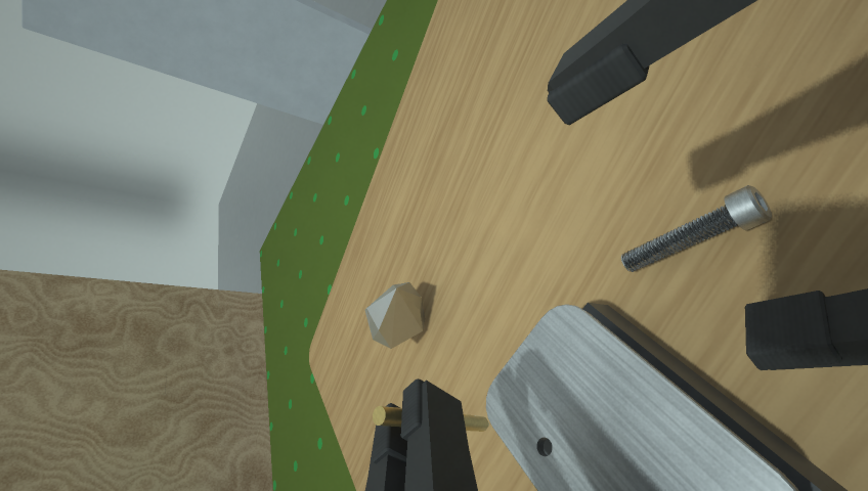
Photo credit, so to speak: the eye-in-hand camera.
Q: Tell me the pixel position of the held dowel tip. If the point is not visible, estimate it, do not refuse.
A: [486, 424]
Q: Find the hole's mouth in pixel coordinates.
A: [544, 446]
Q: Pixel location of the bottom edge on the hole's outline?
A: [543, 456]
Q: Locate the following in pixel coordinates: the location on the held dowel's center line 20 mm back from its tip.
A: [445, 420]
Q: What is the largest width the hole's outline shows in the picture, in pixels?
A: 19
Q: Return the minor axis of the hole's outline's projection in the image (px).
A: 15
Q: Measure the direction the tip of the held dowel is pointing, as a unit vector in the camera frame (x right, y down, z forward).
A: [0.64, 0.31, 0.70]
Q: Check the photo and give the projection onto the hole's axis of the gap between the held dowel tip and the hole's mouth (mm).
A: 23
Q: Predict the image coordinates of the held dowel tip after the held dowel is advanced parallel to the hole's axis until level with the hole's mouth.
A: [529, 431]
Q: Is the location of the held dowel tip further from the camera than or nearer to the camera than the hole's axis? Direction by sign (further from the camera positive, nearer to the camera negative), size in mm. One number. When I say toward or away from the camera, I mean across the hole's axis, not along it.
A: 6
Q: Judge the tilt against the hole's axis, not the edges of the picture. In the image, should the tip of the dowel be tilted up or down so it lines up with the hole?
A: down
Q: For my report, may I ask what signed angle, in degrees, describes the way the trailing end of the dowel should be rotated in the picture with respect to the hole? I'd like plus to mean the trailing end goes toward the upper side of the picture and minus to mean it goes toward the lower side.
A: +3°
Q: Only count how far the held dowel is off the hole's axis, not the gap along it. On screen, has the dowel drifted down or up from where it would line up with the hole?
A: Up
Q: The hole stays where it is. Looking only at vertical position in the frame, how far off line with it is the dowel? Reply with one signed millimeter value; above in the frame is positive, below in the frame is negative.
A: +4 mm
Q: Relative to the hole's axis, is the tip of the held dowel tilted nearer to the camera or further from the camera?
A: further
